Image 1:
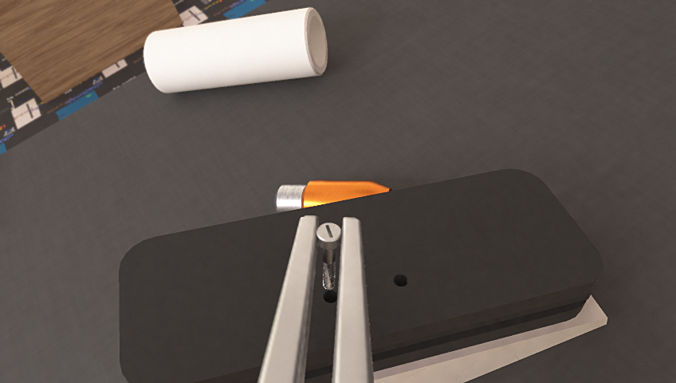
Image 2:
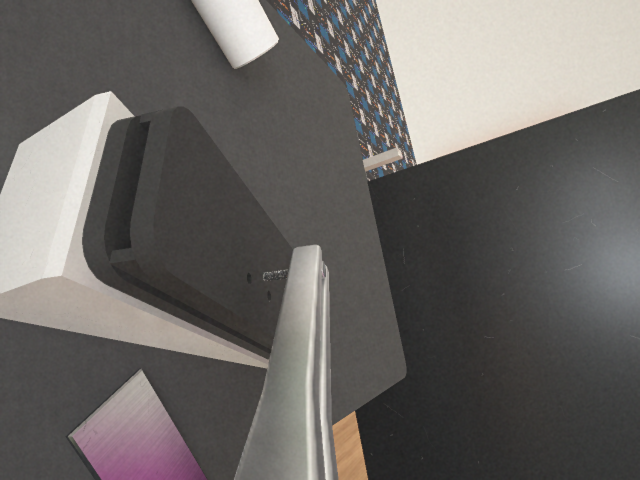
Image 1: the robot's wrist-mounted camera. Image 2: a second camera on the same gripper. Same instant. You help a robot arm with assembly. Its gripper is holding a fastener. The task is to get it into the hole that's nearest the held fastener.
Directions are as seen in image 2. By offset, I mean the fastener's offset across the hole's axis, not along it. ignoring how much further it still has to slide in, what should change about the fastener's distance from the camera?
make it farther

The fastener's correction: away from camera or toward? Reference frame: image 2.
Away from the camera.

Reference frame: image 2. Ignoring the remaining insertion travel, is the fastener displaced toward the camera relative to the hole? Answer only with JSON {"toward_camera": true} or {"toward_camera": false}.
{"toward_camera": true}
